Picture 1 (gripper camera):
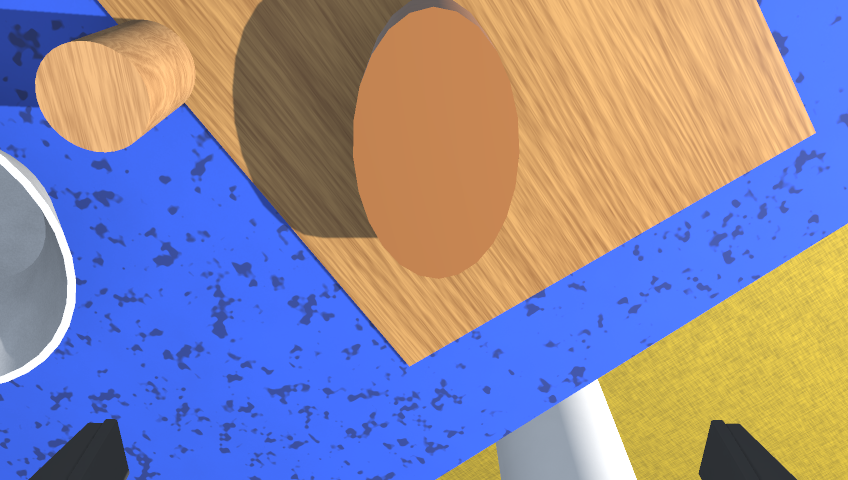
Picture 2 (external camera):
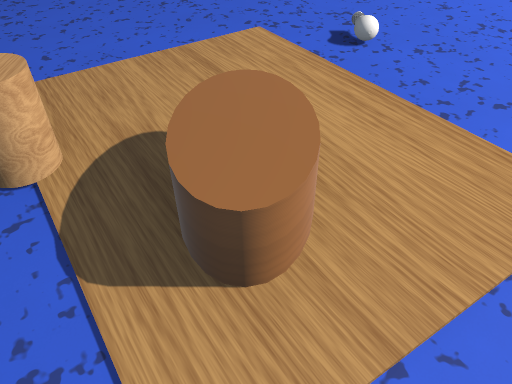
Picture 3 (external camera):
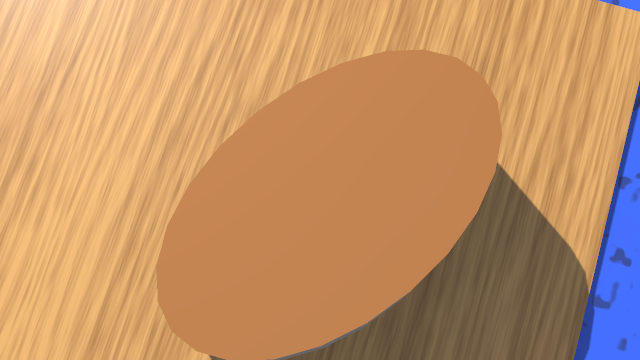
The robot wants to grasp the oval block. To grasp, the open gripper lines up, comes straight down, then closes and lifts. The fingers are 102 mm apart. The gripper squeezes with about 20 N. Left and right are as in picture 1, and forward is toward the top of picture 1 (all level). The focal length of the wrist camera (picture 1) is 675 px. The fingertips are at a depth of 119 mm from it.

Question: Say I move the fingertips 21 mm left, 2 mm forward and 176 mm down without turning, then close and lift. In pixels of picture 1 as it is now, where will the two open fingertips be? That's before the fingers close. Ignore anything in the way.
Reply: (241, 139) and (489, 140)

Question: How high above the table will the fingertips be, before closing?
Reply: 22 mm

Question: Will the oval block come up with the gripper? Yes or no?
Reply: No

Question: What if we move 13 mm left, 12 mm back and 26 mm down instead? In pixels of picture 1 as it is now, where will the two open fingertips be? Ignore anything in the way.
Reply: (122, 404) and (588, 405)

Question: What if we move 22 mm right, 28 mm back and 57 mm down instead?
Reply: (308, 378) and (685, 379)
